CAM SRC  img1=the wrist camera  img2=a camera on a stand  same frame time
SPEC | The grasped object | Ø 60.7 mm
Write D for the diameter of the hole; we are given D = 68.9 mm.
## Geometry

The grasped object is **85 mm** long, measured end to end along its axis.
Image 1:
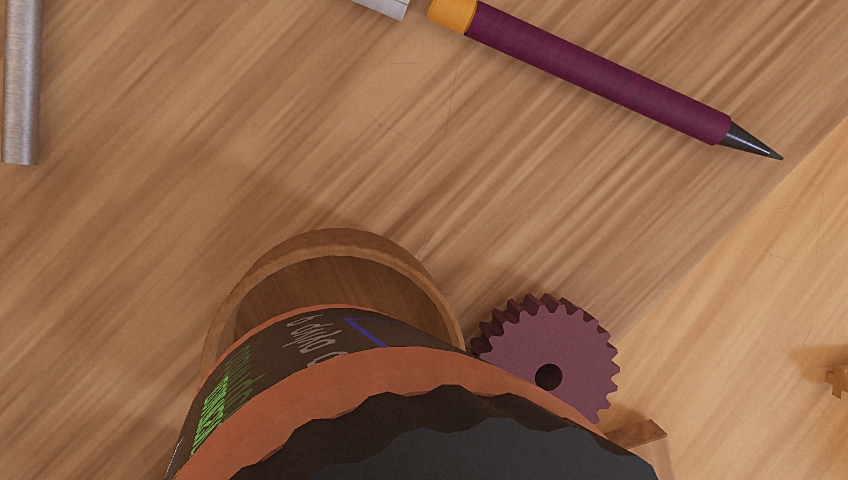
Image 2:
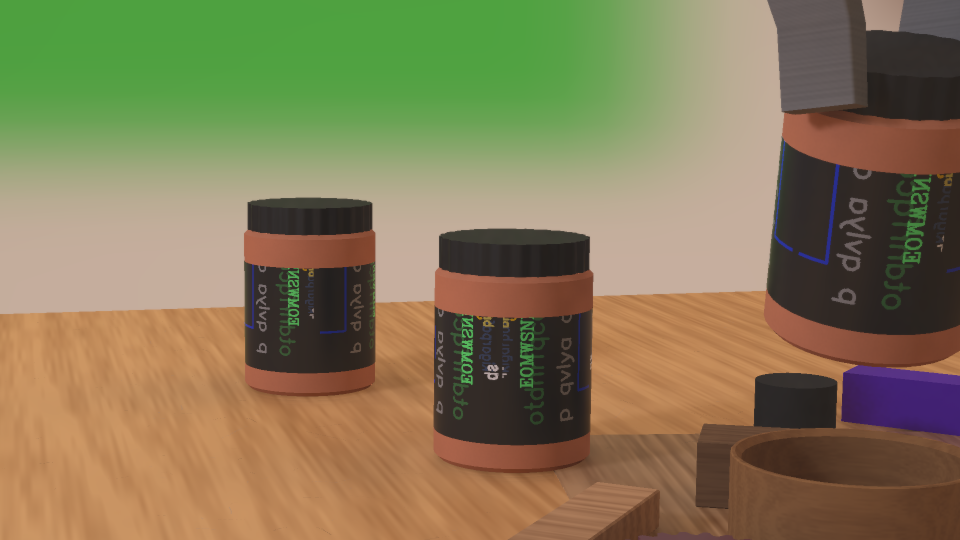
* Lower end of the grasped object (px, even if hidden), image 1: (329, 440)
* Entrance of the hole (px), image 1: (337, 374)
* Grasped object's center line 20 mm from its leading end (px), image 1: (343, 474)
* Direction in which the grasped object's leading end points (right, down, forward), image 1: [-0.29, 0.01, 0.96]
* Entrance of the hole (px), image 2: (855, 455)
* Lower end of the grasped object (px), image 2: (864, 328)
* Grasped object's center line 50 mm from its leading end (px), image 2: (884, 171)
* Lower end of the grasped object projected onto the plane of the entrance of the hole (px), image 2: (859, 455)
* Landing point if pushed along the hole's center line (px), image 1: (333, 372)

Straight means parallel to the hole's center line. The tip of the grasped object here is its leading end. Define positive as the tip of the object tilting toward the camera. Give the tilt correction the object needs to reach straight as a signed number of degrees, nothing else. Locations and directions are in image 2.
12.9

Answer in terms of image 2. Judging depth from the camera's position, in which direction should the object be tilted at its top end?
Away from the camera's position

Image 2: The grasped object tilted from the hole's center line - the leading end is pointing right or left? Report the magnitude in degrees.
Left, 4.3°

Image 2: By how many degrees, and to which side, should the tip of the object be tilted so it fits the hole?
4.3° to the right

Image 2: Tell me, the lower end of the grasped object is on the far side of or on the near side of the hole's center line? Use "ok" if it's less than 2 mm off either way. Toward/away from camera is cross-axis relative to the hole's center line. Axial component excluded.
ok

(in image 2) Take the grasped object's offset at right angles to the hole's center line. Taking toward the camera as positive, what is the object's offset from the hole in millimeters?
-1 mm
